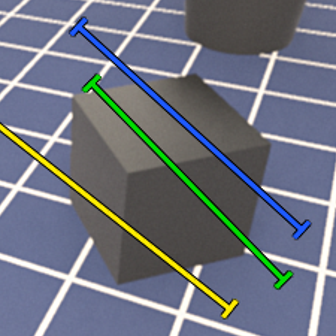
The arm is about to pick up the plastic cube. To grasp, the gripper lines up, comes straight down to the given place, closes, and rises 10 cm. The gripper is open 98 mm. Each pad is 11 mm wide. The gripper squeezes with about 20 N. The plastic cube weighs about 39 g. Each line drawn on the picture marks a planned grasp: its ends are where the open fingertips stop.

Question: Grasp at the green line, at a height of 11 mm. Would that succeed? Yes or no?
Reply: Yes
